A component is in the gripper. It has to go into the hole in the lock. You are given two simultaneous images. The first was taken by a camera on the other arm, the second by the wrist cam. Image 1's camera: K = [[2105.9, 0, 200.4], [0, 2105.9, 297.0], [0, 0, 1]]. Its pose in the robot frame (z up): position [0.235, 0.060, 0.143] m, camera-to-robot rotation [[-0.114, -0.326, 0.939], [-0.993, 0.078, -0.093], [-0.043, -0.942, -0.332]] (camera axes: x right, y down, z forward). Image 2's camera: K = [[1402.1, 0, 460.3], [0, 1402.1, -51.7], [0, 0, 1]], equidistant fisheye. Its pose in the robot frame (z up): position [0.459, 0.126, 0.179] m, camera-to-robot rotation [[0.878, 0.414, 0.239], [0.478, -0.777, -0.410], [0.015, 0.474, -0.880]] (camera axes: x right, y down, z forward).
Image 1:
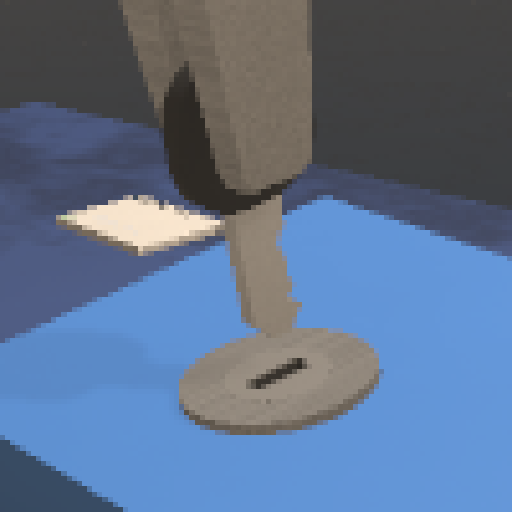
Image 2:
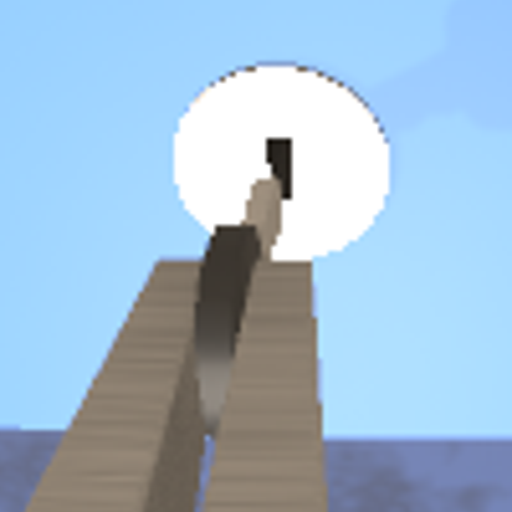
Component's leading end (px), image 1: [277, 331]
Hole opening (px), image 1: [277, 374]
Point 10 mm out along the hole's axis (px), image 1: [265, 306]
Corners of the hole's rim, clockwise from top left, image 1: [244, 384], [296, 358], [311, 364], [258, 391]
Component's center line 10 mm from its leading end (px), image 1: [264, 263]
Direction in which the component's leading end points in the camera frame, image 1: [0.18, 0.88, 0.44]
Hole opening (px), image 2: [280, 167]
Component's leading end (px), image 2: [270, 197]
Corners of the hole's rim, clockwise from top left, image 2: [265, 135], [291, 135], [295, 199], [270, 199]
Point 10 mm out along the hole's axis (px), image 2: [271, 207]
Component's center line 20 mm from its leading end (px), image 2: [246, 283]
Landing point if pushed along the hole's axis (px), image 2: [276, 173]
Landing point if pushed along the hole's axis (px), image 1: [285, 373]

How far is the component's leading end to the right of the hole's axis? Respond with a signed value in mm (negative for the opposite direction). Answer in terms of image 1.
1.0

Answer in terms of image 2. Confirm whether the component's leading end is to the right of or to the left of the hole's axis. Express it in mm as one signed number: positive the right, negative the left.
-0.4
